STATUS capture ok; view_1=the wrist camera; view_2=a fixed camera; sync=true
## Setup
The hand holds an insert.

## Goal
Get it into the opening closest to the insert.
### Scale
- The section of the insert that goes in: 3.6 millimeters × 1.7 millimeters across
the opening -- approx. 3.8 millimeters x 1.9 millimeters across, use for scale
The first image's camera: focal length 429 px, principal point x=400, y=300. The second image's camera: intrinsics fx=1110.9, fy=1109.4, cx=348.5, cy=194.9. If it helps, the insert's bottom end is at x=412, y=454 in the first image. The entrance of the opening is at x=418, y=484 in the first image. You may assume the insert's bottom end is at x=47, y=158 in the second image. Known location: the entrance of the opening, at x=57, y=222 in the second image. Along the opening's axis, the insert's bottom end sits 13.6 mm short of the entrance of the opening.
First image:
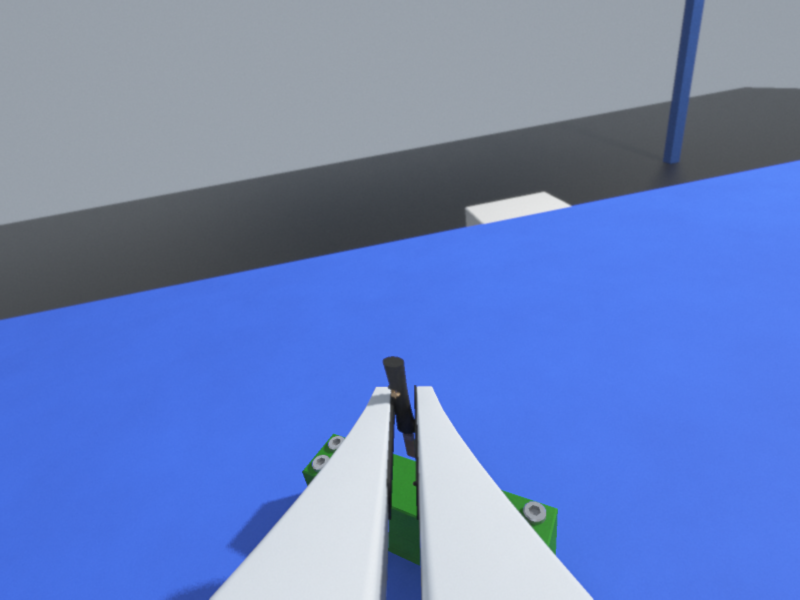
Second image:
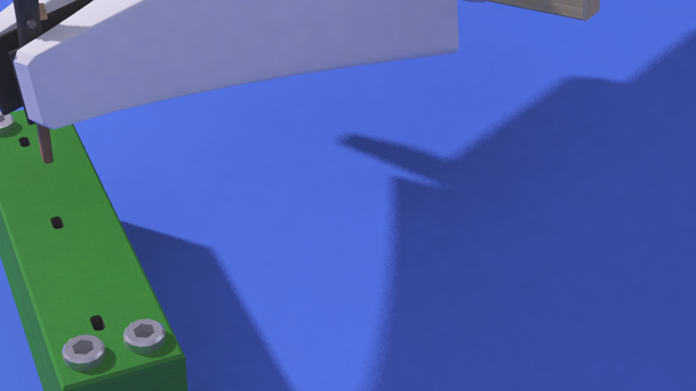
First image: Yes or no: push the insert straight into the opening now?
Yes. It's lined up and straight, so slide it straight in.
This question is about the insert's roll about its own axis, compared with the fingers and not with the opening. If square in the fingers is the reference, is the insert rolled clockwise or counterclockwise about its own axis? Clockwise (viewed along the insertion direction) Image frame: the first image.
clockwise
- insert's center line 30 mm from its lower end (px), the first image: x=396, y=379
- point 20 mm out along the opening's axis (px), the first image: x=409, y=440
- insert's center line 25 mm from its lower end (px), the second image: x=29, y=24
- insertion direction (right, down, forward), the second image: [-0.03, 0.82, 0.58]
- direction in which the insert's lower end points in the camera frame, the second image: [-0.04, 0.82, 0.57]
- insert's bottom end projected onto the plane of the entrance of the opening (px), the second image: x=57, y=222
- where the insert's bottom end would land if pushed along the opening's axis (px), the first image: x=418, y=484
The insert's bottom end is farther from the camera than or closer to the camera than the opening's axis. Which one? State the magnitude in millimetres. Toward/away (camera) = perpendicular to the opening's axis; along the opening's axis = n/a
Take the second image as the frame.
0.0 mm
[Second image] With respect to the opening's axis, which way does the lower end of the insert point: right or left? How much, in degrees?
left, 1 degree
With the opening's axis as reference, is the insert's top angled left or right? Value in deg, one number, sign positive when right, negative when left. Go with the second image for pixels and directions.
+1
